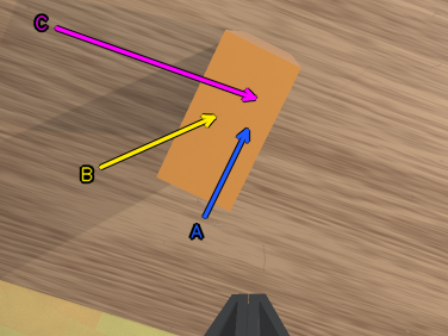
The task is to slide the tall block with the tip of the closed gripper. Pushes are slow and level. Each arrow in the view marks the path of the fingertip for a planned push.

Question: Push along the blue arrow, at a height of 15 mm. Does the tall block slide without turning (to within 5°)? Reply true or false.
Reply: false
